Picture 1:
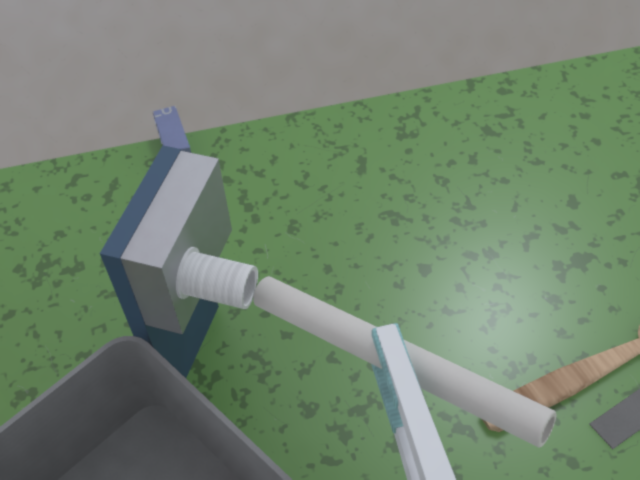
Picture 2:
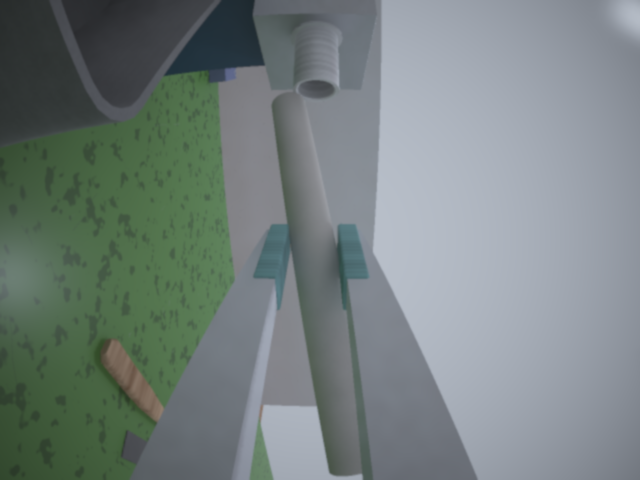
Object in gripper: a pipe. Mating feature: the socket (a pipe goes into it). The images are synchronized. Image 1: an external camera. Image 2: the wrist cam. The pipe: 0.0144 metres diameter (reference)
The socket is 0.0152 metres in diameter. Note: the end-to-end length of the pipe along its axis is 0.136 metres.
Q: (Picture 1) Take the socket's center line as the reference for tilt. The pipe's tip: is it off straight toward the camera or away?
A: Away, by 18°.
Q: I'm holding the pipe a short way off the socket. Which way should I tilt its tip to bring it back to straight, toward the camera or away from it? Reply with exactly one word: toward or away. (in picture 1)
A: toward
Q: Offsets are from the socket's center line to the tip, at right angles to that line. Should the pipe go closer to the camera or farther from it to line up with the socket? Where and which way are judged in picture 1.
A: Closer
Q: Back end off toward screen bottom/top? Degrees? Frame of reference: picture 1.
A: Toward screen bottom, 10°
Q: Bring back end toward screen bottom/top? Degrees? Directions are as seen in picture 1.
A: Toward screen top, 10°
